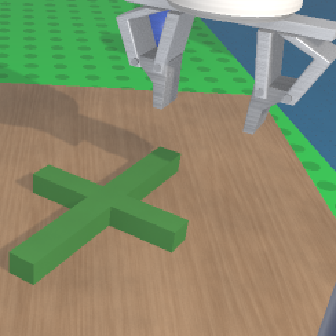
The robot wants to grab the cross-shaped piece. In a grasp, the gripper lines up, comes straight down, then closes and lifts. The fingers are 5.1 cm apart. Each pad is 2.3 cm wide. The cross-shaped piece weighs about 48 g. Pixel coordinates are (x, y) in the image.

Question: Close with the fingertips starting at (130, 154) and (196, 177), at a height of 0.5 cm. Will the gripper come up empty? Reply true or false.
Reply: false
